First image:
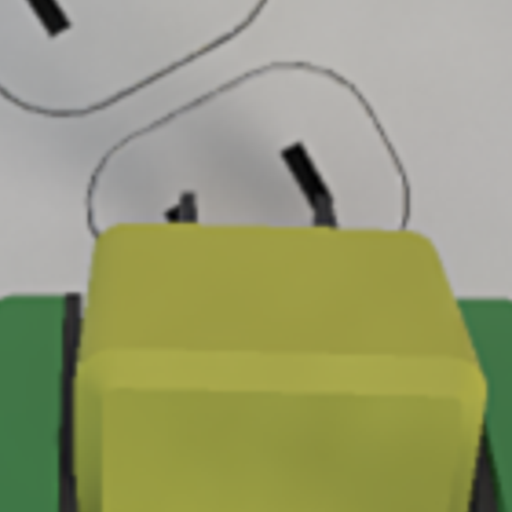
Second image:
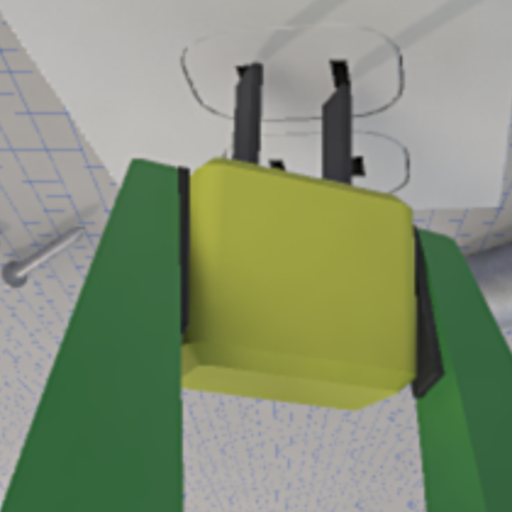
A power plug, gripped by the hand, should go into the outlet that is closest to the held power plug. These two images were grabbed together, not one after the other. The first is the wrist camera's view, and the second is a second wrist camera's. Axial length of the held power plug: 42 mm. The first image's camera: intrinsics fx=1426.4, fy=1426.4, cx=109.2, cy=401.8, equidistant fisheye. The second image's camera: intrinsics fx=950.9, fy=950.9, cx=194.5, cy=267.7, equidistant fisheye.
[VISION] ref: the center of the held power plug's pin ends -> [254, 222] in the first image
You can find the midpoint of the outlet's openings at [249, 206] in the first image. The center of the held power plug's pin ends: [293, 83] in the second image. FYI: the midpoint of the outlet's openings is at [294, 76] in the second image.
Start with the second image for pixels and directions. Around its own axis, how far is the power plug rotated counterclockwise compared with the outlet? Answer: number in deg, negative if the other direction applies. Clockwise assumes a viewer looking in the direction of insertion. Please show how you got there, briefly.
Across its tip, its midline runs from [244, 71] to [341, 95]
Matched to the outlet, that would run from [241, 86] to [346, 80]
So it's rolled about 31° clockwise
=> -31
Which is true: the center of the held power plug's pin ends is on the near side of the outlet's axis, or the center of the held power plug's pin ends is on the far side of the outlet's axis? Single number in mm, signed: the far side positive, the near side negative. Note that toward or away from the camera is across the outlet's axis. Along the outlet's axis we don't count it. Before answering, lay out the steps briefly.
The second image: tip at [293, 83], outlet at [294, 76]
The first image: tip at [254, 222], outlet at [249, 206]
Let g be the gap along the axis, d the offset away from the second image's camera, and s the offset to the right in the second image
s ≈ -0.1 mm
In the second image it looks 0.9 mm out along the axis: 0.84 g + 0.54 d = 0.9
In the first image it looks 1.5 mm out along the axis: 0.4 g - 0.89 d + 0.22 s = 1.5
Solving: g = 1.7 mm, d = -1.0 mm
=> -1.0
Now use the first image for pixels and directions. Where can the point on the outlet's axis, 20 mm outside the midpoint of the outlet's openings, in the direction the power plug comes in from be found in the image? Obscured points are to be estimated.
[259, 301]
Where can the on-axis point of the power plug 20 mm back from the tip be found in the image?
[264, 319]
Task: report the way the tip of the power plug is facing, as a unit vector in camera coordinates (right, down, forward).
[0.05, -0.51, 0.86]
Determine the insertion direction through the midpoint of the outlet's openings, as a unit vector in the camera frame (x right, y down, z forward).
[0.04, -0.52, 0.86]
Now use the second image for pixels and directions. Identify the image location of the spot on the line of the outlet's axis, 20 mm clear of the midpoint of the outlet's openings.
[290, 210]
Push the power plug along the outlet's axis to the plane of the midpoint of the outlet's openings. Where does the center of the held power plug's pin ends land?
[293, 72]
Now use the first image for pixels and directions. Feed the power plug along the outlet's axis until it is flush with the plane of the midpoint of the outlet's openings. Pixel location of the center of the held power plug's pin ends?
[253, 215]
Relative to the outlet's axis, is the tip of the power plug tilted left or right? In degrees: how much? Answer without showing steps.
0°
